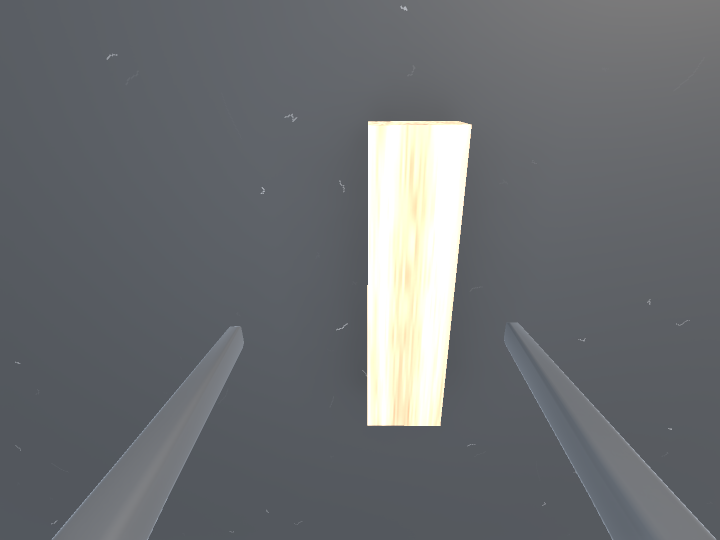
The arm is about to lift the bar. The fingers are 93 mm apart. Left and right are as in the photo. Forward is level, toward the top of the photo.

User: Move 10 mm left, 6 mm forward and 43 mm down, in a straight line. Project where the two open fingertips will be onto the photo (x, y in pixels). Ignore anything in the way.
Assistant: (248, 270) and (453, 266)

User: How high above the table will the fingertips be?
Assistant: -8 mm

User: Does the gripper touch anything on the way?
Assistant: Yes.
